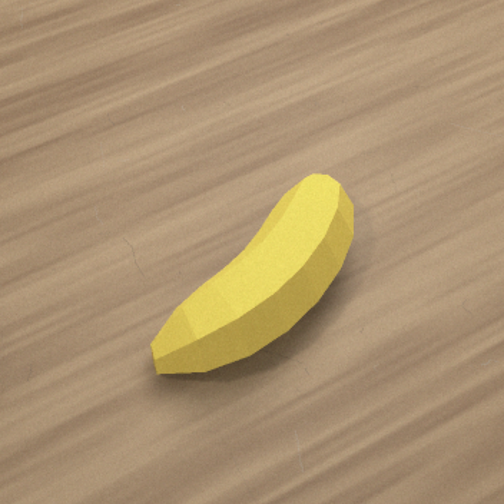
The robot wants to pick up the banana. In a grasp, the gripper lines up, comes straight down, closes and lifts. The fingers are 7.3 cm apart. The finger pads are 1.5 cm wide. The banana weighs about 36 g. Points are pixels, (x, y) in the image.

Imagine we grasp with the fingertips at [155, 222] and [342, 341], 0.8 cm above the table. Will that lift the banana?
Yes.
